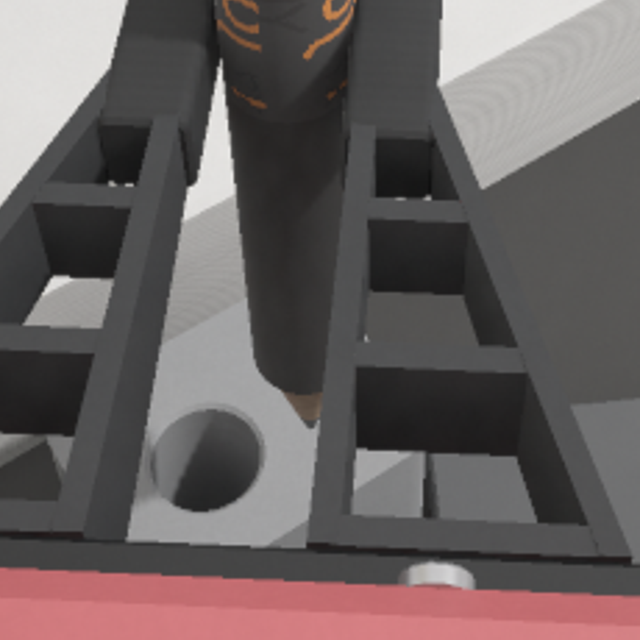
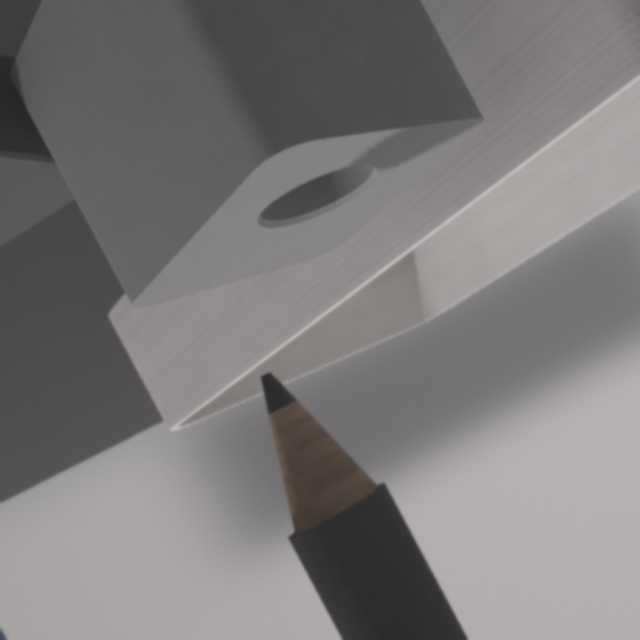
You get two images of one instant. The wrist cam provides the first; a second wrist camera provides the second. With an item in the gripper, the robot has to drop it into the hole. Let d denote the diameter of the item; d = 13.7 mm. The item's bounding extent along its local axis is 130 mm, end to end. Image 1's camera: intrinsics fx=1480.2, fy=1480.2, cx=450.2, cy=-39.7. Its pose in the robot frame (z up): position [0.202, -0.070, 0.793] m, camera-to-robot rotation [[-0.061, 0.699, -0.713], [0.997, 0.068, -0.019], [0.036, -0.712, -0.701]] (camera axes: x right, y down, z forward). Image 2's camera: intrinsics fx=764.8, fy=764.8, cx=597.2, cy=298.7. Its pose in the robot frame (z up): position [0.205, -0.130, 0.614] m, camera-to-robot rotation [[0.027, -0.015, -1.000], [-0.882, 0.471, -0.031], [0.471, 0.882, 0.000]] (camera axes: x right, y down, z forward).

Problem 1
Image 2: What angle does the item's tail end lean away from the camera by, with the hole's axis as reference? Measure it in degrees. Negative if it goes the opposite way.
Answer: 0.0
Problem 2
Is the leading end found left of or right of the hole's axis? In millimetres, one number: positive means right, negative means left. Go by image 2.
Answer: -17
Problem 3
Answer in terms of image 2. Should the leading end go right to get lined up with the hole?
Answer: yes
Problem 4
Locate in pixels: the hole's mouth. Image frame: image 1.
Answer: [205, 456]
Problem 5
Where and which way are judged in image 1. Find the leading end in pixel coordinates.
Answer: [311, 424]
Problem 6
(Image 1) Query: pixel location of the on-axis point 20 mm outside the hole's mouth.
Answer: [193, 388]
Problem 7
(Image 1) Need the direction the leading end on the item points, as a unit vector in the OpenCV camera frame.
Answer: [-0.04, 0.71, 0.70]
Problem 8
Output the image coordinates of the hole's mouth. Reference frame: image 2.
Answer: [321, 196]
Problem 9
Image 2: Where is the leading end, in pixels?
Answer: [265, 374]
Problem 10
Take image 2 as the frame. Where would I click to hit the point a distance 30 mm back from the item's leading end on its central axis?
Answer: [371, 572]
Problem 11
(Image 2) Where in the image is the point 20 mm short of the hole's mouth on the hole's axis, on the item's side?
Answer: [389, 324]
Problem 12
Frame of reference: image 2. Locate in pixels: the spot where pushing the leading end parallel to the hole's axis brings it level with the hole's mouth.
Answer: [200, 252]
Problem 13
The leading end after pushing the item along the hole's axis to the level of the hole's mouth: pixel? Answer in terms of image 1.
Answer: [314, 486]
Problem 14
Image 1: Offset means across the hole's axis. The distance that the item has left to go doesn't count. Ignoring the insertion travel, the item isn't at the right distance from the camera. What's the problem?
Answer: It's too close to the camera.
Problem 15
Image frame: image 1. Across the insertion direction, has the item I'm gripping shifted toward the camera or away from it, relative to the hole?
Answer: It has shifted toward the camera.
